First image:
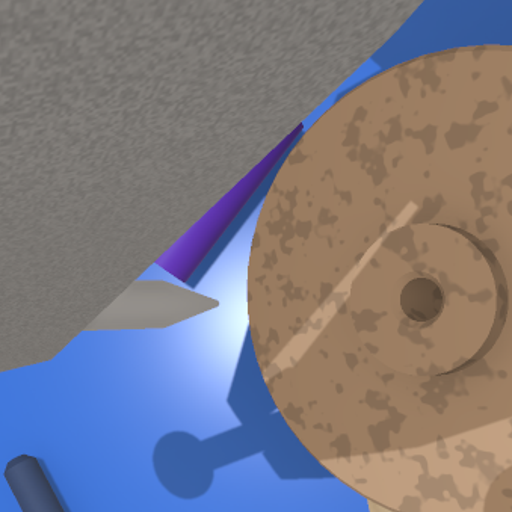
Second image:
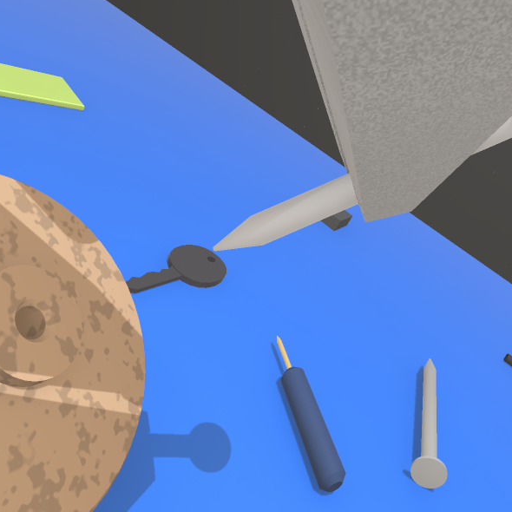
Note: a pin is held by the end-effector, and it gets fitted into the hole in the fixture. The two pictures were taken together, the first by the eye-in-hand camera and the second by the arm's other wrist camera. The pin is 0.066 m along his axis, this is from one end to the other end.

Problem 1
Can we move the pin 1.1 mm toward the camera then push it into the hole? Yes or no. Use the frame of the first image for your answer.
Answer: Yes. It's already straight, so go ahead.
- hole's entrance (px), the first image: [416, 299]
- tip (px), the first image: [216, 303]
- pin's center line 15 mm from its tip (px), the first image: [119, 305]
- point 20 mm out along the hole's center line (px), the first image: [319, 301]
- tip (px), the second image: [214, 249]
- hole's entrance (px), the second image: [35, 320]
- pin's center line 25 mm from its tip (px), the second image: [336, 196]
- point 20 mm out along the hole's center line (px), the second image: [129, 279]
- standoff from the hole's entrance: 37.0 mm
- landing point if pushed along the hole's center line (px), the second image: [38, 325]
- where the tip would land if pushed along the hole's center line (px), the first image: [409, 300]
